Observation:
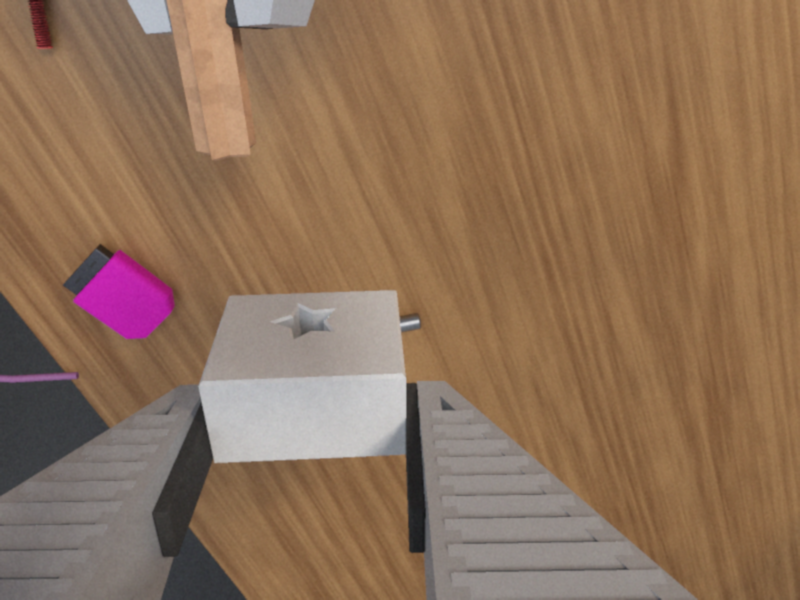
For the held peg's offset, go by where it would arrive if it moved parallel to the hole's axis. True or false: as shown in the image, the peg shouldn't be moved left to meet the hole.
True
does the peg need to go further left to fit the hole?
no
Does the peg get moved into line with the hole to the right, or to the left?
right
